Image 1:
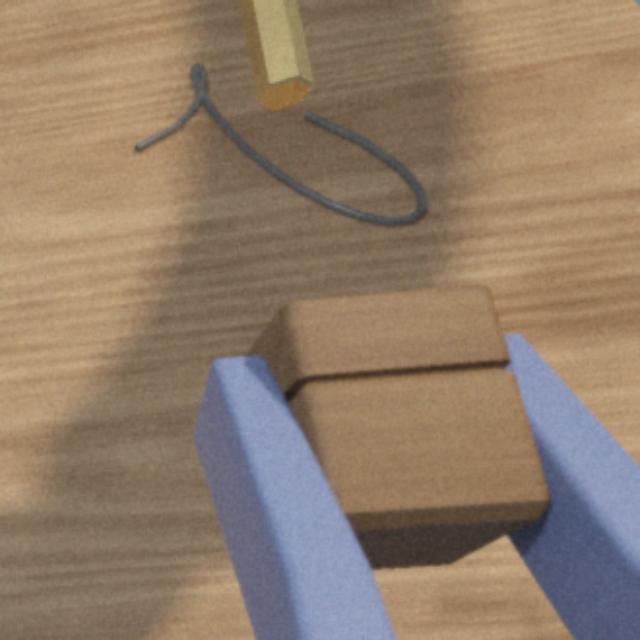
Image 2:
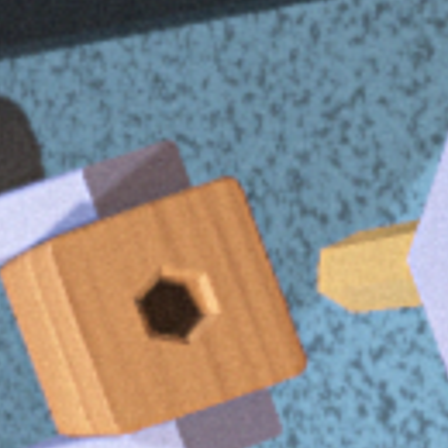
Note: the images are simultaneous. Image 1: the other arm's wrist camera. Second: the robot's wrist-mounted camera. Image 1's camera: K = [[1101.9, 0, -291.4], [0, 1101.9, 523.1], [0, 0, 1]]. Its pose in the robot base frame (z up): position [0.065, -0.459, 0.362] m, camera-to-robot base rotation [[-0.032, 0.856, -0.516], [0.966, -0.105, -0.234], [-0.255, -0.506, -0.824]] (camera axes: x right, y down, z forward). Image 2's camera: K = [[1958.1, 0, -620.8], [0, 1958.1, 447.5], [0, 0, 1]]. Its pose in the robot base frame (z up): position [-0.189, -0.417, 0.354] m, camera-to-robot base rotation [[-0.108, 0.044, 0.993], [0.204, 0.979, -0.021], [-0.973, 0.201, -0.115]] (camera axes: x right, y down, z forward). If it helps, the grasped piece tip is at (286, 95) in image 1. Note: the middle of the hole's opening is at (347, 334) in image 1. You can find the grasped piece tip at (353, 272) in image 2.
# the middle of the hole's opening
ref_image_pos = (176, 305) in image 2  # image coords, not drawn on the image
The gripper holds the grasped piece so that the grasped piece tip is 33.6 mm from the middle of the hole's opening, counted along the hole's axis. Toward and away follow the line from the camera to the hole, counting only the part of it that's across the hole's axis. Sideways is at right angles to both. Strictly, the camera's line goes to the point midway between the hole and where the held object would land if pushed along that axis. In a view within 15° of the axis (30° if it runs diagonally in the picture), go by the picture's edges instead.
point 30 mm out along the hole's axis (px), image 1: (291, 101)
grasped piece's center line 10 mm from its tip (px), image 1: (272, 28)
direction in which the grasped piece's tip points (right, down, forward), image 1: [0.00, 0.95, -0.33]
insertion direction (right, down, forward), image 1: [0.04, 0.95, -0.31]
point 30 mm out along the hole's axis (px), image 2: (284, 276)
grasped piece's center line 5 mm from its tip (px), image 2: (380, 268)
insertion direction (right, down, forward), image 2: [0.12, 0.00, 0.99]
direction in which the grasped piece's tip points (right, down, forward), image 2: [0.09, -0.03, 1.00]
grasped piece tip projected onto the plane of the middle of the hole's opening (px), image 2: (219, 305)
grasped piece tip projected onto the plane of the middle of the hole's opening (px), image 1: (346, 349)

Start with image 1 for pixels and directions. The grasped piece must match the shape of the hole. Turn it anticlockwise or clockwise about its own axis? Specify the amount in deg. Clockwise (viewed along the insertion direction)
anticlockwise, 22°

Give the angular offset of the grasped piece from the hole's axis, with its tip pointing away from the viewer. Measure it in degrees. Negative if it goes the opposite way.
-2

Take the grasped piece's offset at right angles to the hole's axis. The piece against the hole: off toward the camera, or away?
away

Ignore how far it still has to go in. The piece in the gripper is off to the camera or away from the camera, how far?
Away from the camera, 3.8 mm.

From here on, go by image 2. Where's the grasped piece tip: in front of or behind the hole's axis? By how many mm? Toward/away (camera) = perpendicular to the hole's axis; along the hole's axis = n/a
behind, 3.7 mm

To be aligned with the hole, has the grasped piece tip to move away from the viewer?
no
